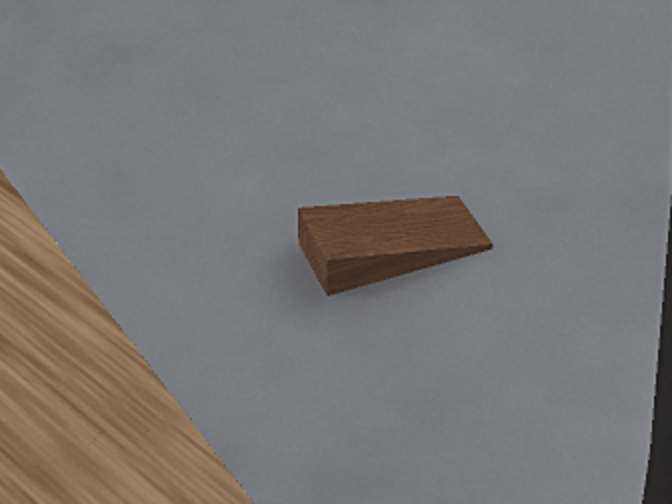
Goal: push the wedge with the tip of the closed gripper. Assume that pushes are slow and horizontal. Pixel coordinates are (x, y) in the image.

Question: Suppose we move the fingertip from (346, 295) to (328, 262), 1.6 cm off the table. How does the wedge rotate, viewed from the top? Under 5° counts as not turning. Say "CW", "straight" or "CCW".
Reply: CW
